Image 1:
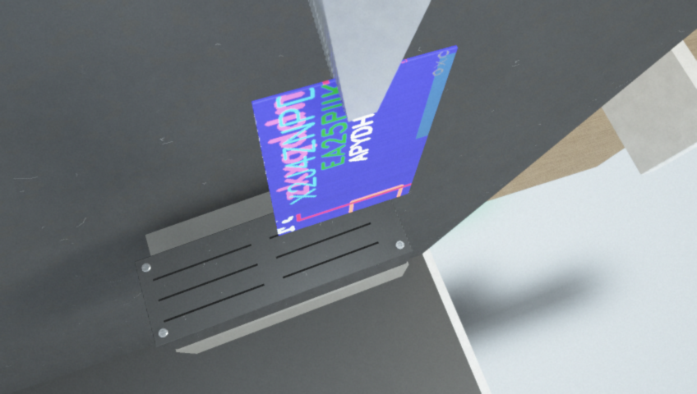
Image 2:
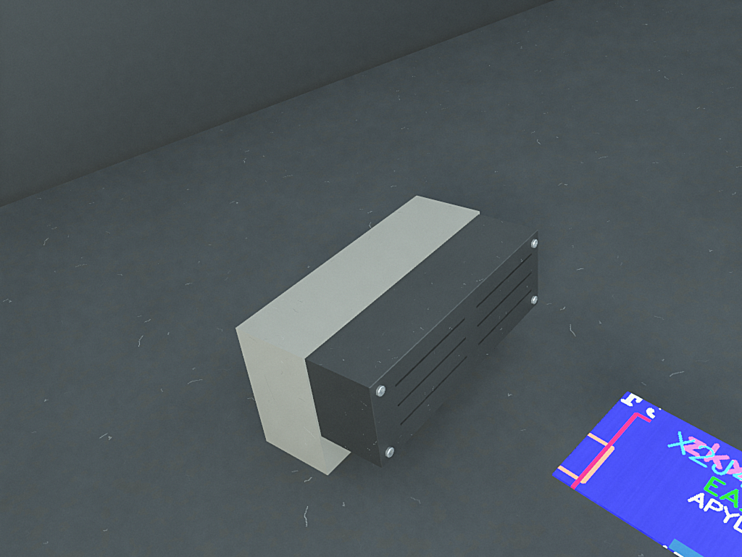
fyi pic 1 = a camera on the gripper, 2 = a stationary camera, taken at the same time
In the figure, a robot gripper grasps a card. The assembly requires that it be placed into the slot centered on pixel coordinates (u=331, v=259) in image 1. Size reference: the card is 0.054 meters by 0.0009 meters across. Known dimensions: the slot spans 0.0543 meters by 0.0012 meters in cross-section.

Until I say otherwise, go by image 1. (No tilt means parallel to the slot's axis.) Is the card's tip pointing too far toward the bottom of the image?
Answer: Yes

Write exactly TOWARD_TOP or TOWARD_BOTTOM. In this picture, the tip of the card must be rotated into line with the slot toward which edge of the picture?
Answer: TOWARD_TOP

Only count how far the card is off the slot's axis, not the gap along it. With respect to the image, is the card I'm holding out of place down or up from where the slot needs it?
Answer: up

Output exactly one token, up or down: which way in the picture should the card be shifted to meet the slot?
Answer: down

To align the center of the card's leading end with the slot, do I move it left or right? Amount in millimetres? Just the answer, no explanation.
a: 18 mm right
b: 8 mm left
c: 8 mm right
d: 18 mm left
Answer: b

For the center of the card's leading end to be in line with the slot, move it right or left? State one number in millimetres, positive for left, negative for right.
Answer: +8

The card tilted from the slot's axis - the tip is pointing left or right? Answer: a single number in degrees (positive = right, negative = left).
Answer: -3

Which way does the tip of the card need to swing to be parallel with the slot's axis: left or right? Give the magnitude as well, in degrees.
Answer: Right, 3°

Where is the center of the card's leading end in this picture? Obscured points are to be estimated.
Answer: (344, 213)

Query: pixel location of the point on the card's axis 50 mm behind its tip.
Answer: (351, 148)

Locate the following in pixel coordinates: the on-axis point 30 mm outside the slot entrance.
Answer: (329, 247)

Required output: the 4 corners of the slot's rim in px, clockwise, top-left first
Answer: (284, 275), (376, 242), (377, 244), (285, 278)

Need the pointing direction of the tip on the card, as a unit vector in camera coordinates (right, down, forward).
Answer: [-0.05, 0.43, 0.90]

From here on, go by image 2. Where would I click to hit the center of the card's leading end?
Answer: (591, 431)

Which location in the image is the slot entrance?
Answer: (431, 350)

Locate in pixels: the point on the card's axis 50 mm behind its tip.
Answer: (721, 506)

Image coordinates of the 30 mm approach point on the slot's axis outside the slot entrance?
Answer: (490, 373)

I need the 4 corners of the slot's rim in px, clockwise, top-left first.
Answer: (396, 383), (463, 318), (463, 320), (397, 385)

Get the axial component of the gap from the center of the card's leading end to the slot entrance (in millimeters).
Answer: 79 mm

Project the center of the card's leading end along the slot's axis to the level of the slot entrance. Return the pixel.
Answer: (420, 361)

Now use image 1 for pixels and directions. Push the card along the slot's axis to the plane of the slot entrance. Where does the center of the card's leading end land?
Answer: (346, 254)
